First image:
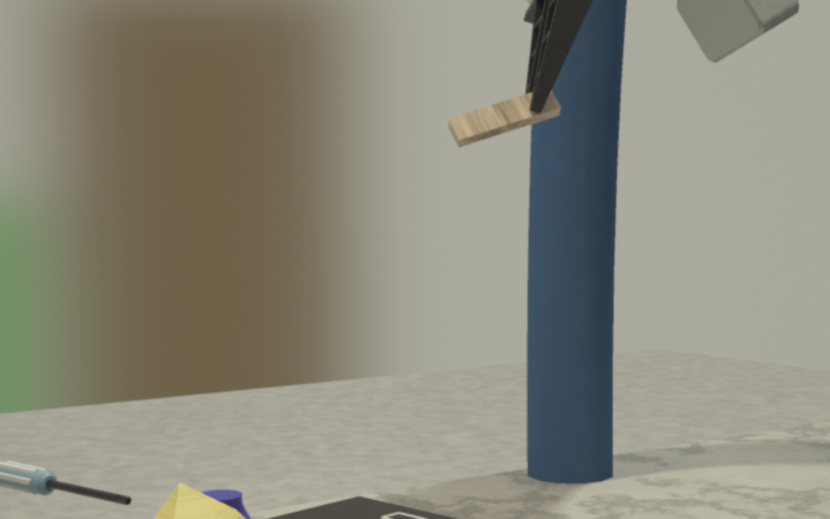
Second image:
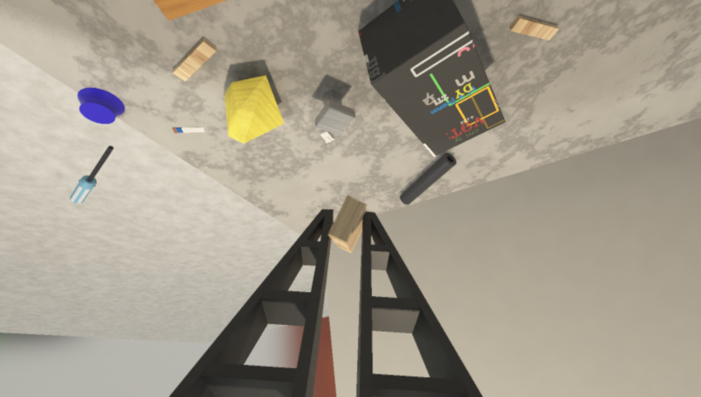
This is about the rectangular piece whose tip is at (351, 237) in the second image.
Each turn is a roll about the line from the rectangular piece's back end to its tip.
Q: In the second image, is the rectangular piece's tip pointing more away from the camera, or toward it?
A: away
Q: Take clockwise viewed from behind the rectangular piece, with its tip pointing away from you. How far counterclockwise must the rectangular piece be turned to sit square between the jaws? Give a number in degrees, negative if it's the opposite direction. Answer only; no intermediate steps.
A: 22
